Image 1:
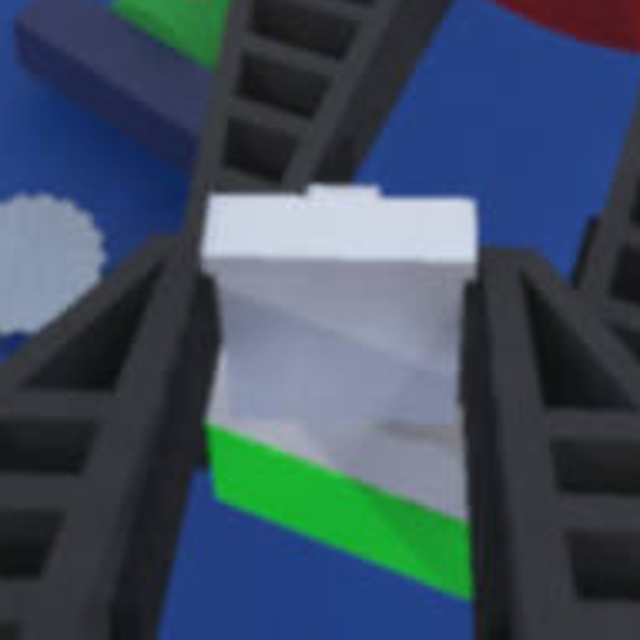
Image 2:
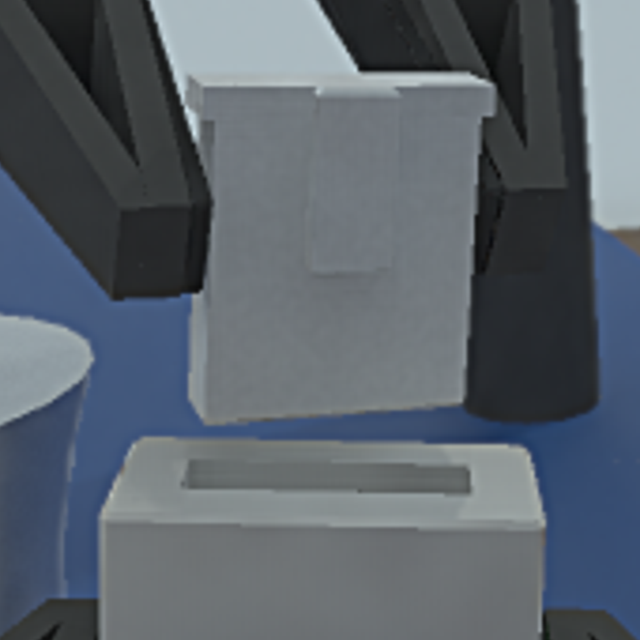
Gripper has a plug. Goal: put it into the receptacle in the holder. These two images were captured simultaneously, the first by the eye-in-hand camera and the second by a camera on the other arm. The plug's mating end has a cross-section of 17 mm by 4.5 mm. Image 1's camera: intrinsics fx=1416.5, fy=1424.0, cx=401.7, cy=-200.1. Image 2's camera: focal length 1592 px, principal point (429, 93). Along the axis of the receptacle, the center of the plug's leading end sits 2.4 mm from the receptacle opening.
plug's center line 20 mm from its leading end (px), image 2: (341, 96)
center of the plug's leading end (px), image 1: (344, 396)

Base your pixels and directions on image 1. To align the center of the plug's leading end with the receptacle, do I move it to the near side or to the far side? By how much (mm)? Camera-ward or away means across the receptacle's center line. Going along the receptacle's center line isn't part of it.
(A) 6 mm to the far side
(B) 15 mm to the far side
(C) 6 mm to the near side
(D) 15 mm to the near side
A

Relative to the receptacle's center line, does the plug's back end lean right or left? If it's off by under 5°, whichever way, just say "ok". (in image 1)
ok
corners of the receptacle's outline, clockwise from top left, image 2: (189, 458), (468, 465), (472, 494), (179, 488)
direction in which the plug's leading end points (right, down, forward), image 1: [-0.01, 0.80, 0.60]

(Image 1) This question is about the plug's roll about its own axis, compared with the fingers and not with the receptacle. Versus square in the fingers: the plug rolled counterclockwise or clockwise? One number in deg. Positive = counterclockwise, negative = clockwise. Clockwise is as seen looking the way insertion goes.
0
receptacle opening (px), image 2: (327, 476)

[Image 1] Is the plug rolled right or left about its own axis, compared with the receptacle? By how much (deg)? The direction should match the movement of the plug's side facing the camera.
right, 20°

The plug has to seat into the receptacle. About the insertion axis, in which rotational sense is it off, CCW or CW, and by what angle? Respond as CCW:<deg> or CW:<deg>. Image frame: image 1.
CCW:20

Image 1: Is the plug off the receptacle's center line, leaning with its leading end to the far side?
no

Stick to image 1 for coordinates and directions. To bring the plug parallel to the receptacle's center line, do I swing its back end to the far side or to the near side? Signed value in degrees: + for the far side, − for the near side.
-2
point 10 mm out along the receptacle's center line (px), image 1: (370, 273)
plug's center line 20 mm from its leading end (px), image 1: (341, 236)
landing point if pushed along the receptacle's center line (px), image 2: (326, 440)
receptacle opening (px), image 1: (369, 343)
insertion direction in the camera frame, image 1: [-0.02, 0.78, 0.62]
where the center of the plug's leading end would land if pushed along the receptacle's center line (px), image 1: (345, 412)
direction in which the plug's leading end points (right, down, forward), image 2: [-0.06, 0.99, 0.16]
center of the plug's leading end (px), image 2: (327, 404)

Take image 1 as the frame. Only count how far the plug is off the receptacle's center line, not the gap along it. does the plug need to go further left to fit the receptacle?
no

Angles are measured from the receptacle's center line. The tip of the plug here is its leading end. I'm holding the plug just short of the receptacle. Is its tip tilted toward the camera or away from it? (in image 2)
Away from the camera.

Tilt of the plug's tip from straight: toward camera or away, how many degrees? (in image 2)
Away, 2°
